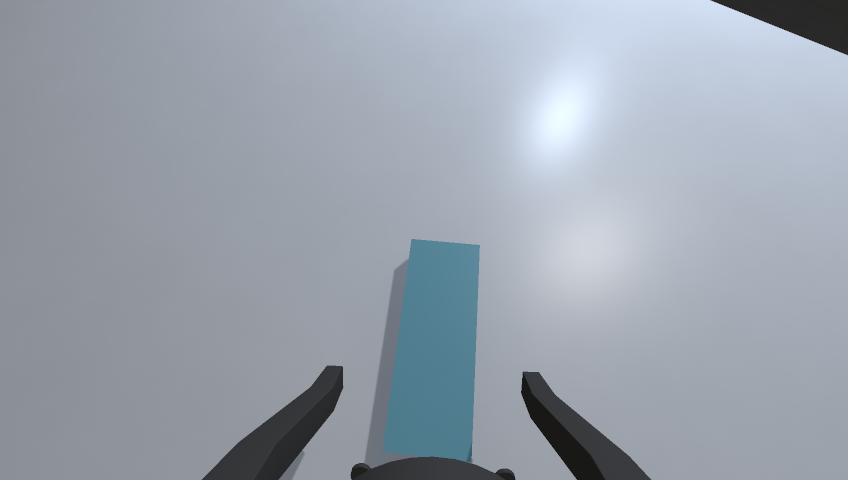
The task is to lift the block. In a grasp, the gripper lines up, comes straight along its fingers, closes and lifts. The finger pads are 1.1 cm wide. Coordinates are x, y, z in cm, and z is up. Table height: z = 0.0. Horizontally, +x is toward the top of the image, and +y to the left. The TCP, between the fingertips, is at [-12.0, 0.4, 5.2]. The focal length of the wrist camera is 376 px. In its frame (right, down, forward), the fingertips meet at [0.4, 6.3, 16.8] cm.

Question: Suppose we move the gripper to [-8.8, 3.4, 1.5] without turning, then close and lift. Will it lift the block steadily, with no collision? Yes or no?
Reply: No

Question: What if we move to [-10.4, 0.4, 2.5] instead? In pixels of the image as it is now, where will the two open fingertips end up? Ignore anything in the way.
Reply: [356, 353] and [506, 358]
